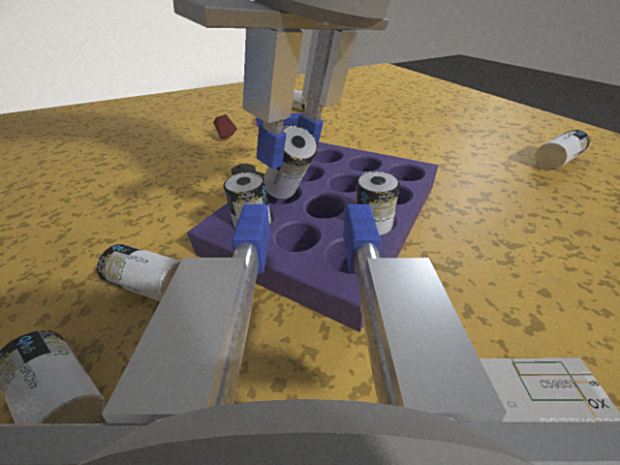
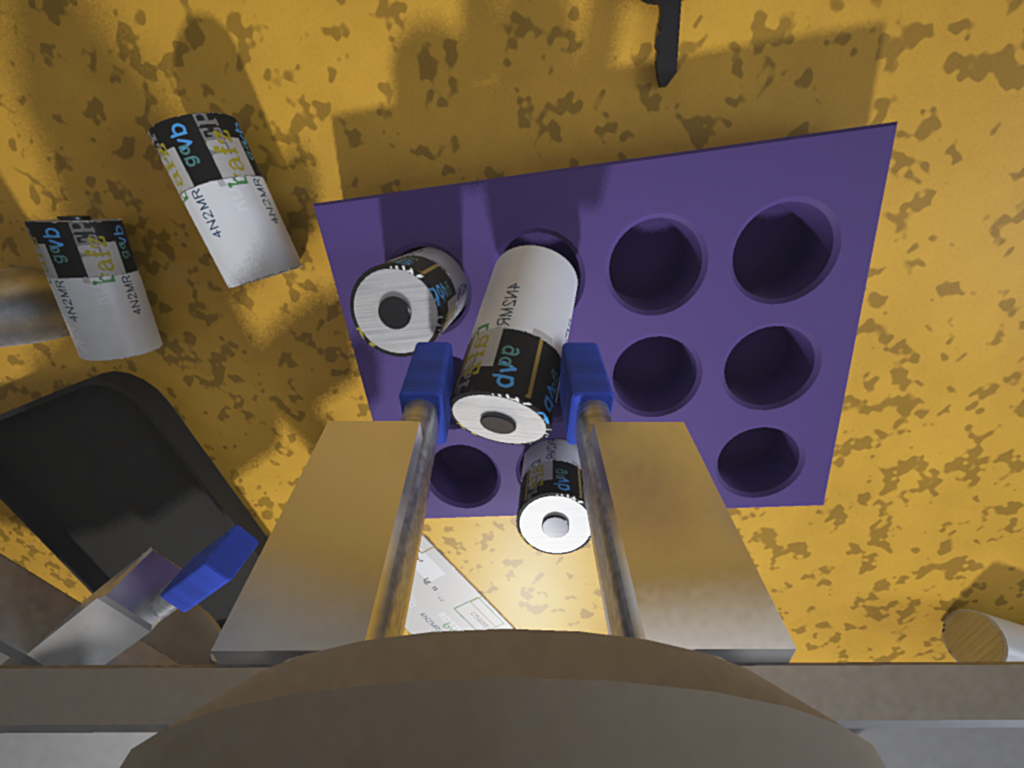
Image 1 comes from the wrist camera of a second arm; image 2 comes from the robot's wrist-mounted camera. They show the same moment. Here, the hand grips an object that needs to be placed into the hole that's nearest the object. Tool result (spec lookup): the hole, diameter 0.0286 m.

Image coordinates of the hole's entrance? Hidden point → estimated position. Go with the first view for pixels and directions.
[282, 193]

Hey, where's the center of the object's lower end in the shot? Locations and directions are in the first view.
[279, 183]

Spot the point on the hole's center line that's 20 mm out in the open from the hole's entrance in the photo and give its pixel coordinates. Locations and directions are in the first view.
[279, 170]

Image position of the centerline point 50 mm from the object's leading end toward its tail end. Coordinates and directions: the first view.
[298, 142]

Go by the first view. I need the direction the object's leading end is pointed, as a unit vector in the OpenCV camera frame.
[-0.32, 0.37, 0.87]

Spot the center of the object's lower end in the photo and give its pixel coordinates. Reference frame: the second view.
[535, 279]

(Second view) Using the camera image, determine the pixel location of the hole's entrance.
[536, 279]

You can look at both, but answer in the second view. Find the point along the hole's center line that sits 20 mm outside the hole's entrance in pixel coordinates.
[533, 291]

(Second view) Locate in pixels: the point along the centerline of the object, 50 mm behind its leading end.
[498, 421]

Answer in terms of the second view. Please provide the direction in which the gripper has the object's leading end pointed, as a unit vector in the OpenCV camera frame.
[0.21, -0.82, 0.53]

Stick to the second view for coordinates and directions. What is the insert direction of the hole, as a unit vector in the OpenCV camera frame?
[0.09, -0.39, 0.91]

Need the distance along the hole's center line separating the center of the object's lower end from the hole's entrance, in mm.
8.1 mm

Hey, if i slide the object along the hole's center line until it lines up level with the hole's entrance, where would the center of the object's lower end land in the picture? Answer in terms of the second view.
[536, 275]

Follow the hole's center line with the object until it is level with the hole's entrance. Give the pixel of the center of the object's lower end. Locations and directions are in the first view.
[281, 192]

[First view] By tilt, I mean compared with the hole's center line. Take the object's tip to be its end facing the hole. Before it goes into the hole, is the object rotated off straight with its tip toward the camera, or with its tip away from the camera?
It's rotated with its tip away from the camera.

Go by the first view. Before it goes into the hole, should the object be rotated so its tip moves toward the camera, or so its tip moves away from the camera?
It should be rotated so its tip moves toward the camera.

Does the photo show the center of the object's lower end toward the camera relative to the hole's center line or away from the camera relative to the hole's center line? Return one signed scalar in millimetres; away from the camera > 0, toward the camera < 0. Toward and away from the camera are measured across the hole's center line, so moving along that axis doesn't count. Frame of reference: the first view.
0.8

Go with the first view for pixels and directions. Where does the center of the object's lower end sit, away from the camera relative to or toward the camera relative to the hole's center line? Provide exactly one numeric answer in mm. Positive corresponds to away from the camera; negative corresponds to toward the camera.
0.8

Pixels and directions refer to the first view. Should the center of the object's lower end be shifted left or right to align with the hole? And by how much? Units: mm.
Right, 1.1 mm

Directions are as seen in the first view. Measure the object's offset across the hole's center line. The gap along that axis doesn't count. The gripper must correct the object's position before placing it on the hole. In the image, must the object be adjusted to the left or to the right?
To the right

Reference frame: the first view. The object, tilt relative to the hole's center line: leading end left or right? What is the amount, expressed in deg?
Left, 17°

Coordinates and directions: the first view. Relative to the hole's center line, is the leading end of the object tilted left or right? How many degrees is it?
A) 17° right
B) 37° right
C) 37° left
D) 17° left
D
